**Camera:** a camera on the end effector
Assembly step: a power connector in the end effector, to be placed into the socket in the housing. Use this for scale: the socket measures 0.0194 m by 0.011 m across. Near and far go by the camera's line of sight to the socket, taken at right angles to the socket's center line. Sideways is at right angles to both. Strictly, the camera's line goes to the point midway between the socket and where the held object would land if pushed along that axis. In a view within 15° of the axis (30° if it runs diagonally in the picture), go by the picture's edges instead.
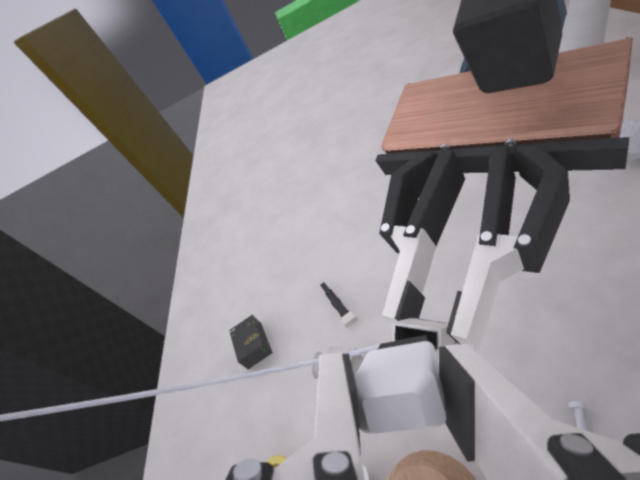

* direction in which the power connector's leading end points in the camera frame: [0.30, 0.00, 0.95]
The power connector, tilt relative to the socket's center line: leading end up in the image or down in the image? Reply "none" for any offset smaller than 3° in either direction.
up
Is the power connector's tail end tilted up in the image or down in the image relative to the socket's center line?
down
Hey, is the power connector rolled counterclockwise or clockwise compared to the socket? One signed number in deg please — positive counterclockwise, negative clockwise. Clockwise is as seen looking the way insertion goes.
16
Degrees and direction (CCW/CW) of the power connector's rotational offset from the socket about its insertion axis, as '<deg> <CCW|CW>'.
16 CCW
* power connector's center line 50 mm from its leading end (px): (393, 409)
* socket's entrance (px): (415, 341)
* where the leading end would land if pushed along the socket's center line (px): (418, 347)
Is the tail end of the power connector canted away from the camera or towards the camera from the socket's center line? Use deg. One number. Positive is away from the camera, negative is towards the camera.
-16
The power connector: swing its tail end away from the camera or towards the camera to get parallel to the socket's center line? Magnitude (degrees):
away, 16°
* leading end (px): (406, 352)
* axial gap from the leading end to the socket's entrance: 12.9 mm
